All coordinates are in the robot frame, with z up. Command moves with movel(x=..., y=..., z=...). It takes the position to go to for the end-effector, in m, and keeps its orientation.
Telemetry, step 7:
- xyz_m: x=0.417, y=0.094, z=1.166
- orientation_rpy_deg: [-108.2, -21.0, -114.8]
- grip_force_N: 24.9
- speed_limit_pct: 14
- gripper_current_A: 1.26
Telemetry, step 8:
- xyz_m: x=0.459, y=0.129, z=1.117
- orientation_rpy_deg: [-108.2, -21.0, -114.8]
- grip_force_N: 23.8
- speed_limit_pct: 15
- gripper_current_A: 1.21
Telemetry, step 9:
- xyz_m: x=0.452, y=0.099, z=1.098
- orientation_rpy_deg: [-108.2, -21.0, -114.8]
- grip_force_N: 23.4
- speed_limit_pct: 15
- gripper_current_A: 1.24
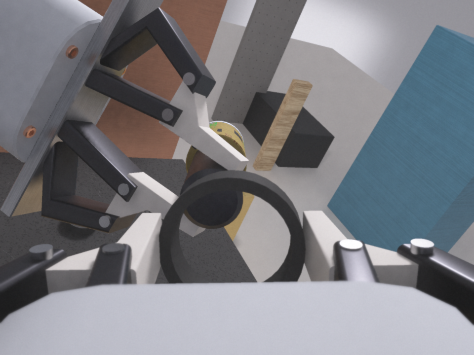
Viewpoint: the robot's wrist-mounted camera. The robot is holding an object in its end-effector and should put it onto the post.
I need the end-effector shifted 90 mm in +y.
movel(x=0.452, y=0.189, z=1.098)
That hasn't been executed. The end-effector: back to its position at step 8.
movel(x=0.459, y=0.129, z=1.117)
